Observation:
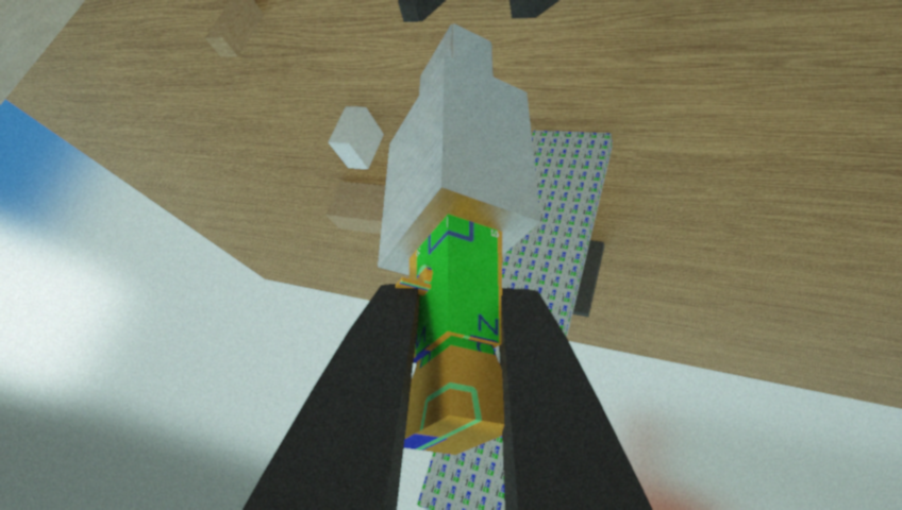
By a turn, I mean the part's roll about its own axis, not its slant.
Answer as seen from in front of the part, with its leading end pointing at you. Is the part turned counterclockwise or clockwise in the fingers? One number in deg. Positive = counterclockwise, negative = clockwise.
28
